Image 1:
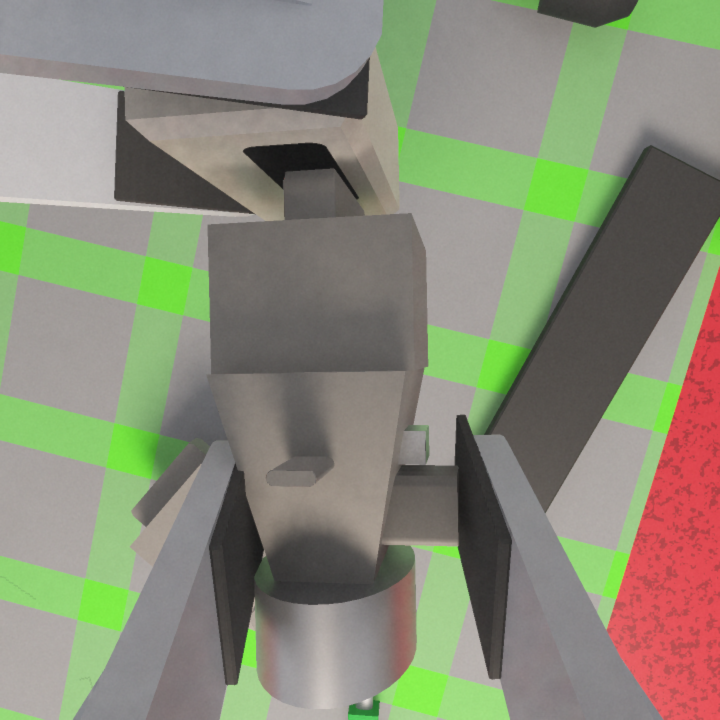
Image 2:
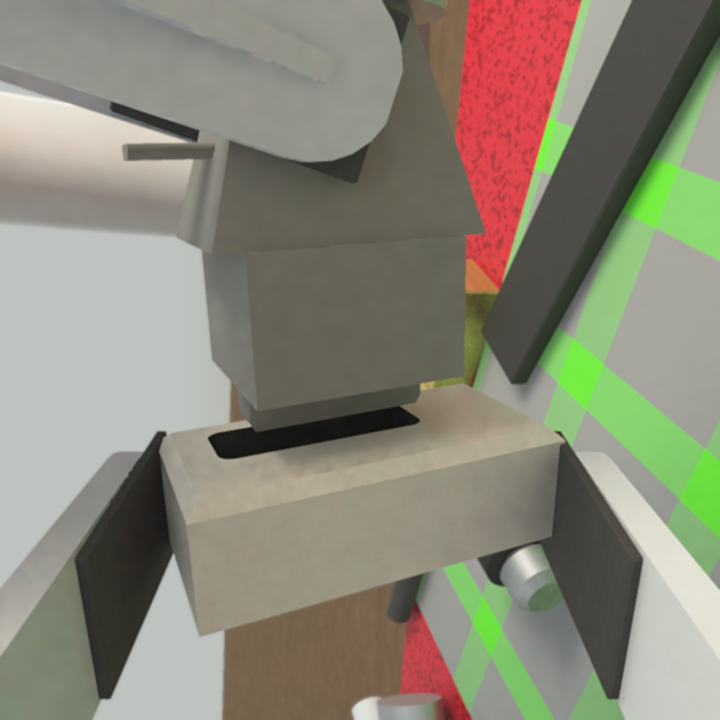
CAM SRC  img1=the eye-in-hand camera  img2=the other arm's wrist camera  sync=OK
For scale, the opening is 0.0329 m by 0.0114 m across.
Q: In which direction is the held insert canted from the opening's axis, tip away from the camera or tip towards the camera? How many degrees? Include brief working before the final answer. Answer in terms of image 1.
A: If it were straight, the held insert would be seen about 76° from end-on
It's seen about 76° from end-on
Its tail end leans 76 - 76 = 0°
So: 0°
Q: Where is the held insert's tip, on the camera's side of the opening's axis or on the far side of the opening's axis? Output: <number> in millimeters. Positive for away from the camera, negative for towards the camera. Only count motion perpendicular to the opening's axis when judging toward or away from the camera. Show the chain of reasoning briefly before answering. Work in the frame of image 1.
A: Image 1: tip at x=329, y=193, opening at x=308, y=177
Image 2: tip at x=332, y=409, opening at x=316, y=428
Let g be the gap along the axis, d the offset away from image 1's camera, and s the offset to the right in image 1
s ≈ 3.2 mm
In image 1 it looks 2.4 mm out along the axis: 0.97 g + 0.26 d = 2.4
In image 2 it looks 2.7 mm across the axis (right is positive): 0.99 d - 0.12 s = 2.7
Solving: g = 1.6 mm, d = 3.1 mm
So: 3.1
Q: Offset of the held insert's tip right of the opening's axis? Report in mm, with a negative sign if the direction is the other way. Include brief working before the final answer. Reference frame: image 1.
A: Tip at x=329, y=193, opening at x=308, y=177
Gap along the axis ≈ 1.7 mm
Pushed straight in, it lands at x=329, y=183
Its miss has a component of 20.6 px right
Scale that way ≈ 6.41 px/mm
Offset = 20.6 / 6.41 = 3.2 mm
So: 3.2
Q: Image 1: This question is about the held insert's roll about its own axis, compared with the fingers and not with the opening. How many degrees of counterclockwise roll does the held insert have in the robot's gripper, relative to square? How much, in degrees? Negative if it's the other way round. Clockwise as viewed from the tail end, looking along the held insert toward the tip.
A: 9
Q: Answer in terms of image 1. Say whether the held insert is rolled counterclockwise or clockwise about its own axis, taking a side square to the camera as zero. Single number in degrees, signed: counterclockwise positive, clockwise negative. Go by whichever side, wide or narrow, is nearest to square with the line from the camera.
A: 11
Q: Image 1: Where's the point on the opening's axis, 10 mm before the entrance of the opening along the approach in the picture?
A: x=310, y=243
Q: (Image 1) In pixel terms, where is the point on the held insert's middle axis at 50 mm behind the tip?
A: x=336, y=507
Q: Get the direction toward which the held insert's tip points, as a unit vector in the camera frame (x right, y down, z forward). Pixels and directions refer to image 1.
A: [-0.02, -1.00, -0.01]
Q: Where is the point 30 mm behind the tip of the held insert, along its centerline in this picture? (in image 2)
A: x=324, y=221
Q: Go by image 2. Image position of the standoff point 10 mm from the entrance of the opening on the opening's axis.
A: x=313, y=368
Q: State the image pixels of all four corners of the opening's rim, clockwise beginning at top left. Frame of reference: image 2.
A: x=205, y=434, x=393, y=401, x=425, y=422, x=220, y=461
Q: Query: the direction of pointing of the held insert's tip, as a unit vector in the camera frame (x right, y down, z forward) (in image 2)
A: [0.03, 0.96, 0.29]
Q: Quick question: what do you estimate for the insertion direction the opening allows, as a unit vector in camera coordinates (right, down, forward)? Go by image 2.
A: [0.03, 0.96, 0.29]
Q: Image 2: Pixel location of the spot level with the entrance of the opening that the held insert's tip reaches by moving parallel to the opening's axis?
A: x=332, y=419
